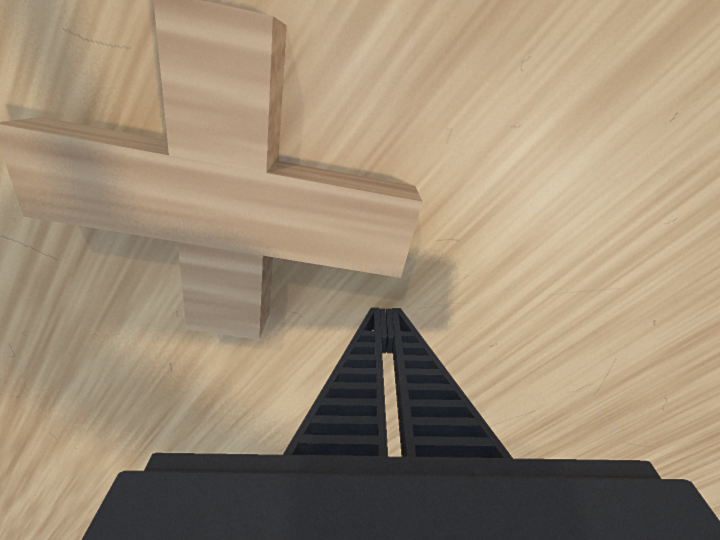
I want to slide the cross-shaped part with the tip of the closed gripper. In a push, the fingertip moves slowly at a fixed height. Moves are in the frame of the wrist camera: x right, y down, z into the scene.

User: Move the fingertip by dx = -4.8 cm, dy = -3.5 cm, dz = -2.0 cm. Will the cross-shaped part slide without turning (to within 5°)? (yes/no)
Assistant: yes
